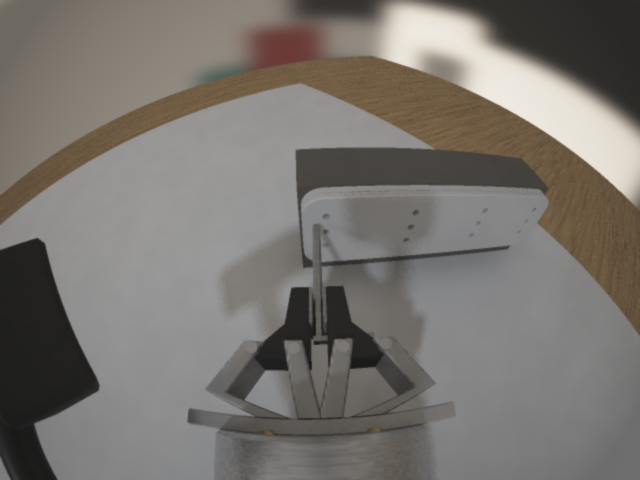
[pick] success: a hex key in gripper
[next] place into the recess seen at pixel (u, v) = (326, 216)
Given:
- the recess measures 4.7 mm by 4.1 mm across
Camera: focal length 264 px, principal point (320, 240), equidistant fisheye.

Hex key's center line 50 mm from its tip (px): (318, 311)
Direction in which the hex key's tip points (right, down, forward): [-0.02, -0.75, 0.66]
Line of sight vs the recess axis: 45°
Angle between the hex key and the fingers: 0°
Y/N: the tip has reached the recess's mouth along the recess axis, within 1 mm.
No
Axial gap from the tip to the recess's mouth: 4.0 mm
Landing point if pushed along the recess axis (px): (315, 220)
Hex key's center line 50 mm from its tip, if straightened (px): (325, 311)
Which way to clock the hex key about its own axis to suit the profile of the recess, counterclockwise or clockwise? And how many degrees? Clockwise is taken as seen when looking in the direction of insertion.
Hard to tell from this view: probably between 16° clockwise and 26° counterclockwise. I'd look again from closer, or from another side.
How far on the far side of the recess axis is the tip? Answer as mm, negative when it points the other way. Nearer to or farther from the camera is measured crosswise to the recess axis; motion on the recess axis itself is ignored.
1.8
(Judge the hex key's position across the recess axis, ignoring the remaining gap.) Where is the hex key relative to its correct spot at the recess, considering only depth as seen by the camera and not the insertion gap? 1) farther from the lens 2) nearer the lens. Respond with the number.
1
